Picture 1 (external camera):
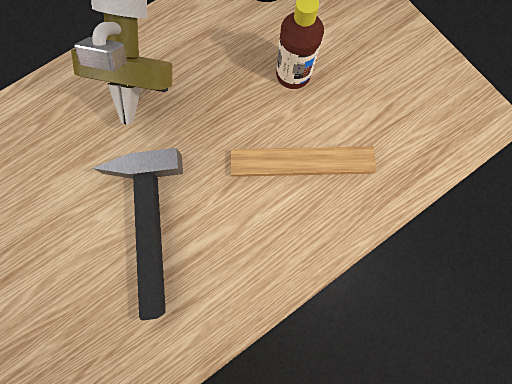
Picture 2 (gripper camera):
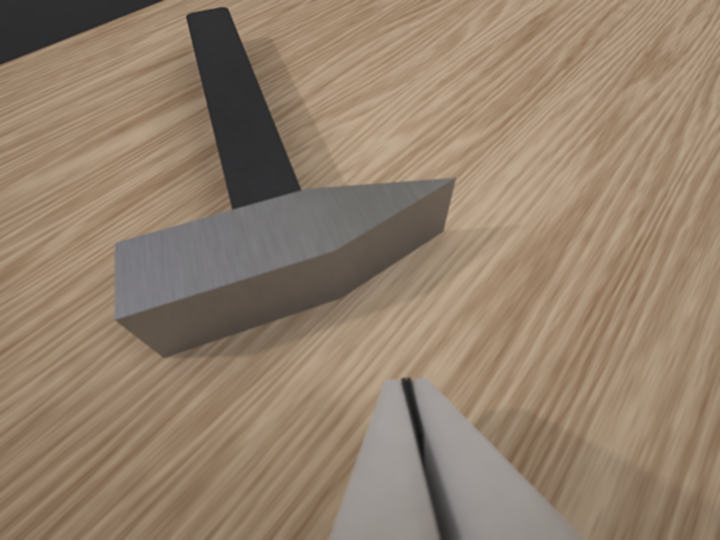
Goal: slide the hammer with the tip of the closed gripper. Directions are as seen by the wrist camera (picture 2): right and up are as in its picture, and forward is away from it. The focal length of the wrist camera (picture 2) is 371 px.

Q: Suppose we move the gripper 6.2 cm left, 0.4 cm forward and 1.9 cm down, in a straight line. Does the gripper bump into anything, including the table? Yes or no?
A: No

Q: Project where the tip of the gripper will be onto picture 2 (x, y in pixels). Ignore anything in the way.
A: (187, 464)

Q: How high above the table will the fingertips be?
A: 1.3 cm

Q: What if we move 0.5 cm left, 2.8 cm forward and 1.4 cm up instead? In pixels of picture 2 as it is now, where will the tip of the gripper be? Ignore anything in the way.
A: (381, 334)

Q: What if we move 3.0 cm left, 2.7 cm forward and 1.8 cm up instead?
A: (309, 323)

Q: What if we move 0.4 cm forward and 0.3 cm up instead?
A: (404, 387)
